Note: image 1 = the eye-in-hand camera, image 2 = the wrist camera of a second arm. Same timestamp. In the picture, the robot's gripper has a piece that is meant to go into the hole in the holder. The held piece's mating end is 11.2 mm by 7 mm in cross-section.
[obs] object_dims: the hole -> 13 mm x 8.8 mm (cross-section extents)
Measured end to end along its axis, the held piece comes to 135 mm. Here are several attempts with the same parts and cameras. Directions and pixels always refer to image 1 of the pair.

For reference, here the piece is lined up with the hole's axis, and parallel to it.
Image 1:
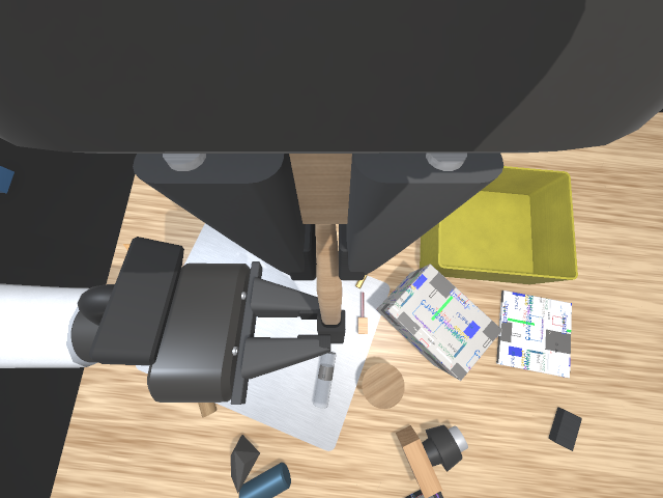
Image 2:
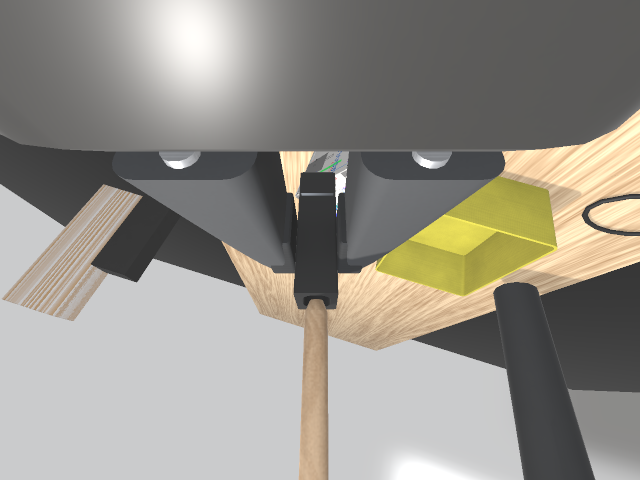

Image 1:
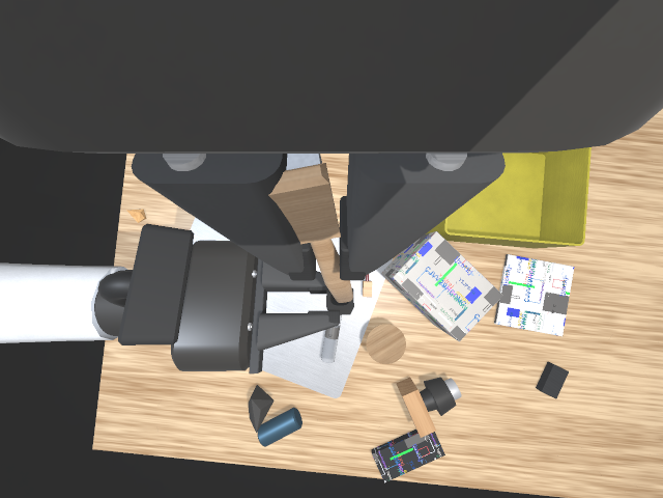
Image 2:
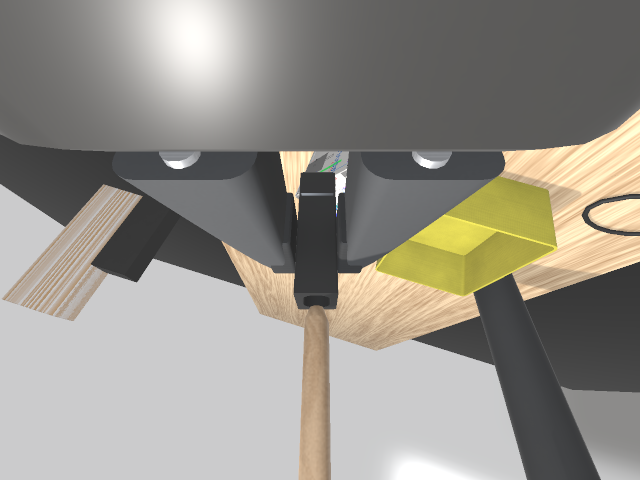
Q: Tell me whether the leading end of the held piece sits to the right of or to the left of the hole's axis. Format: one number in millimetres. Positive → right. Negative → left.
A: 2.8
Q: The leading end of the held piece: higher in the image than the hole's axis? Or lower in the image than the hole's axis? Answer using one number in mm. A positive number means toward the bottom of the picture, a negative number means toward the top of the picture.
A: -0.2
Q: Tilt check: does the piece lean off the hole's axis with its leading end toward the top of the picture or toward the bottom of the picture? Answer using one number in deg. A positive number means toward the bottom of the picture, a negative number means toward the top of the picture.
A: 0
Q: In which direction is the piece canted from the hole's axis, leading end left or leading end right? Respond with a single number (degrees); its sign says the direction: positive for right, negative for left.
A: 5
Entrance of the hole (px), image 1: [340, 298]
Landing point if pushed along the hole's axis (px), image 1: [344, 298]
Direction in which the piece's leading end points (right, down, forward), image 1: [0.09, 0.29, 0.95]
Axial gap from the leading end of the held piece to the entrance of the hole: 1.6 mm
